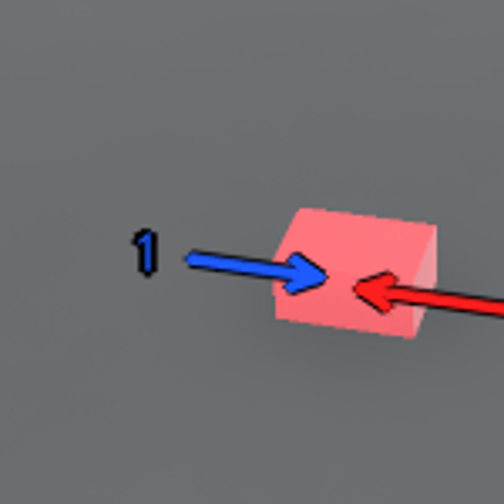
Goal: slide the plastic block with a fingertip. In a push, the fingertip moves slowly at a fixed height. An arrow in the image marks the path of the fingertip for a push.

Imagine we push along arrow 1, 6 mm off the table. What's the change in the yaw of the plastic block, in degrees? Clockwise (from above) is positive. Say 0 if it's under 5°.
0
